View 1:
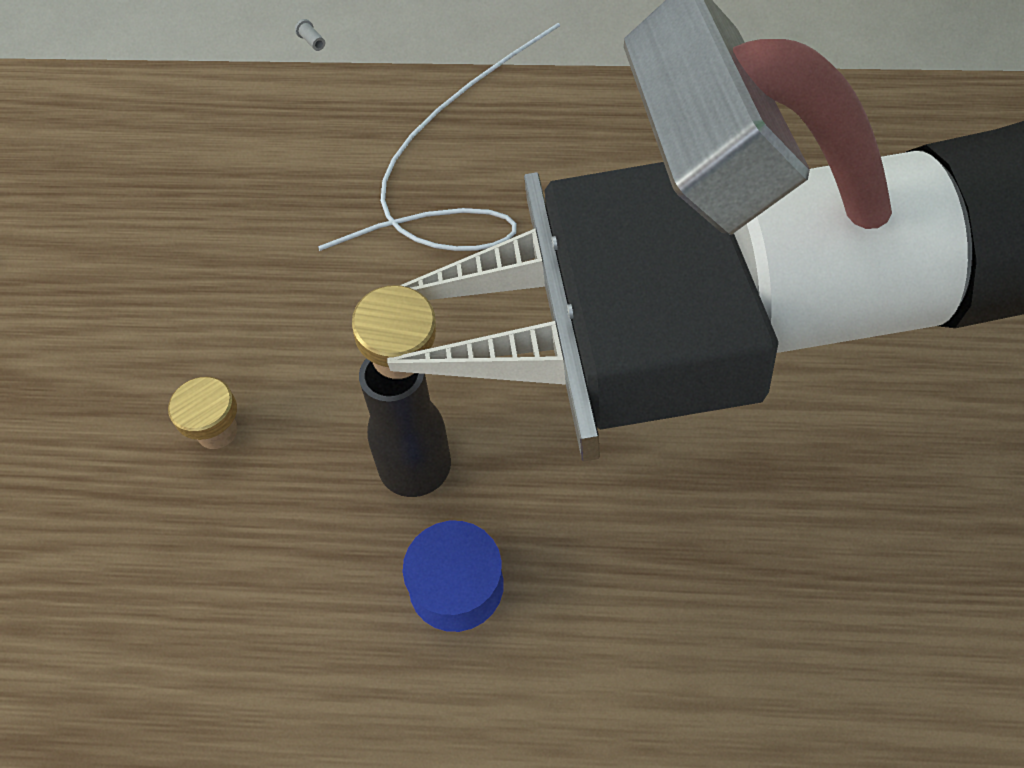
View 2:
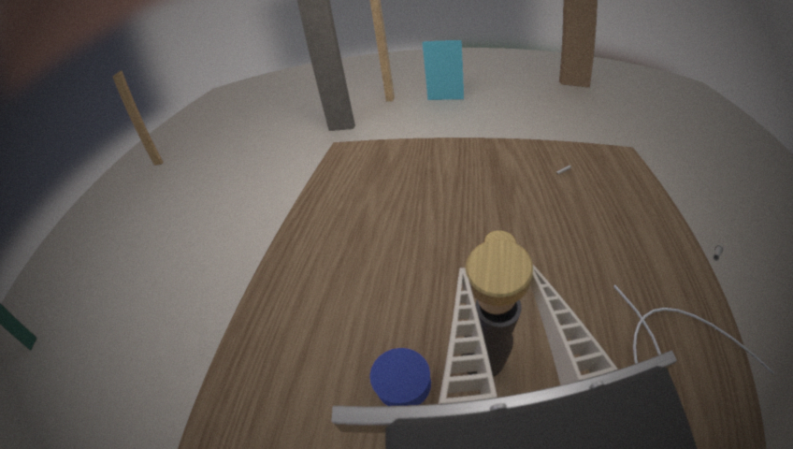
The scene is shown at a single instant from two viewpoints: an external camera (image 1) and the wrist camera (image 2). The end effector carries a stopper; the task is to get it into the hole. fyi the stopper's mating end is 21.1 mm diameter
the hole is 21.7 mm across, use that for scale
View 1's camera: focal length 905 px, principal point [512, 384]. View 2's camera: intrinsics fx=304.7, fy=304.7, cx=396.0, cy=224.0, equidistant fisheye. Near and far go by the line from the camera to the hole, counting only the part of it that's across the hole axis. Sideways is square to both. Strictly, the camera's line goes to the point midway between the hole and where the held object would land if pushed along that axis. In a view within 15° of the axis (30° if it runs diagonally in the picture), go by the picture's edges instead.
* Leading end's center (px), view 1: [397, 355]
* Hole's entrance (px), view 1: [391, 373]
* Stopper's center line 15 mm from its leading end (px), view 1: [395, 336]
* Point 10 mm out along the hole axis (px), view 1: [387, 359]
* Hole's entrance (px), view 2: [498, 306]
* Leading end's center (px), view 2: [496, 296]
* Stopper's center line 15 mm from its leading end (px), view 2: [498, 280]
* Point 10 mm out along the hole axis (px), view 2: [501, 296]
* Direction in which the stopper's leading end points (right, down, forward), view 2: [0.23, 0.66, 0.71]
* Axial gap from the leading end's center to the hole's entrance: 18.3 mm
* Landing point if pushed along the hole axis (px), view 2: [492, 314]
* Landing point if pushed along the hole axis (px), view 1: [403, 381]
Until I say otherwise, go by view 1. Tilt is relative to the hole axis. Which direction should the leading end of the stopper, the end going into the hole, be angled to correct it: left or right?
right
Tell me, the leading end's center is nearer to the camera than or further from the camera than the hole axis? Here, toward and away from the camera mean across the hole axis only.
Nearer
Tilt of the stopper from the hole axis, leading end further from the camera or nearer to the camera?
Further
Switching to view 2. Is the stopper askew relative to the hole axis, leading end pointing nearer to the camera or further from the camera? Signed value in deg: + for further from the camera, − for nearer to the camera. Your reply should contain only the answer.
6
